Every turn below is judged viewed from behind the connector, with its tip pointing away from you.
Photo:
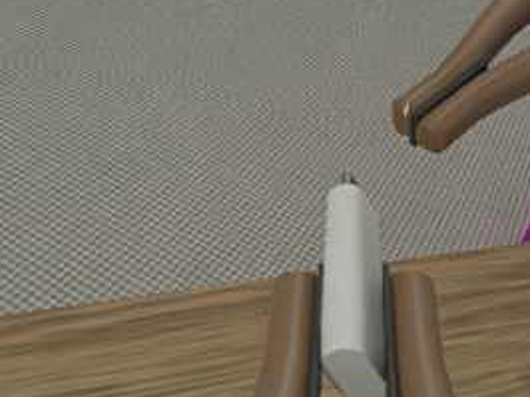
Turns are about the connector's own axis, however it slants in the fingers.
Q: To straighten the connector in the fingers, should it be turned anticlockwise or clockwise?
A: clockwise
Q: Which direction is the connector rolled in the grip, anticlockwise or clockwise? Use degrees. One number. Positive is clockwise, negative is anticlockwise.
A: -26
